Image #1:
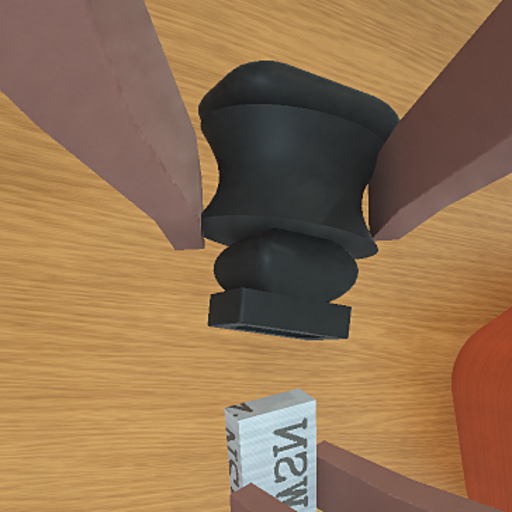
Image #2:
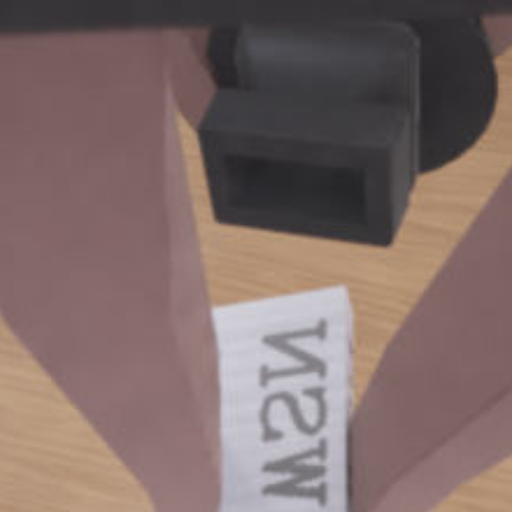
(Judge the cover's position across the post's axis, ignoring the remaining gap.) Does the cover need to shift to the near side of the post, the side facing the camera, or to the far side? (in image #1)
near
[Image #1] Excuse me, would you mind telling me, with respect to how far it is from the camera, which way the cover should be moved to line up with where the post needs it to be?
Nearer the camera
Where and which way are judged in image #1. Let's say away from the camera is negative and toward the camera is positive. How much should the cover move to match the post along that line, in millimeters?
+1.4 mm
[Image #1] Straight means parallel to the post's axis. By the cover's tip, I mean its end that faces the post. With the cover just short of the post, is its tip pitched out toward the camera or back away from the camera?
Out toward the camera
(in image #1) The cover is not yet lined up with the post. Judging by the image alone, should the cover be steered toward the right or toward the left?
Toward the left
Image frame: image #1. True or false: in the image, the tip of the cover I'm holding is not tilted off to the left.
False
